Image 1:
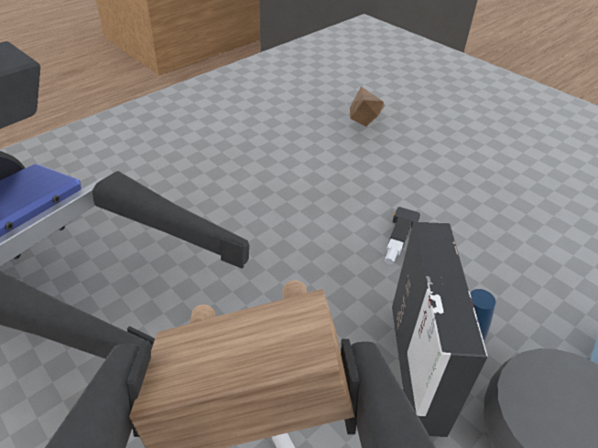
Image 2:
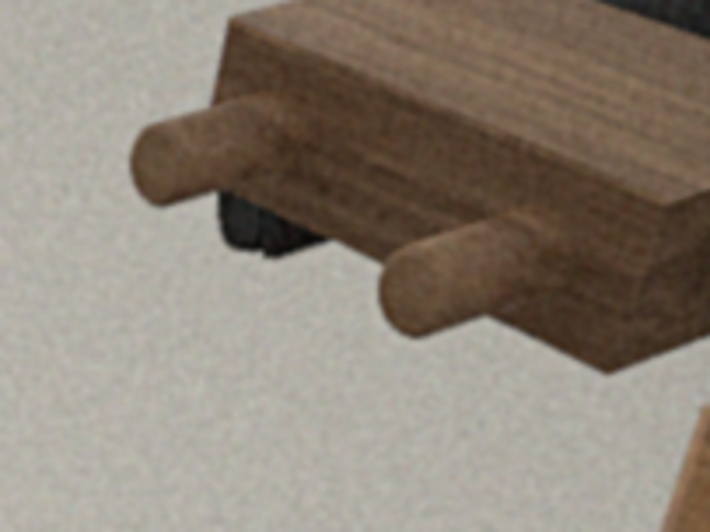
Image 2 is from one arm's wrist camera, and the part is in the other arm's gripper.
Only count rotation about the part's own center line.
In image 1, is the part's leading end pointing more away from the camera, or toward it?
Away
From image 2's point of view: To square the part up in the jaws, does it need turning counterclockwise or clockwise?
Counterclockwise
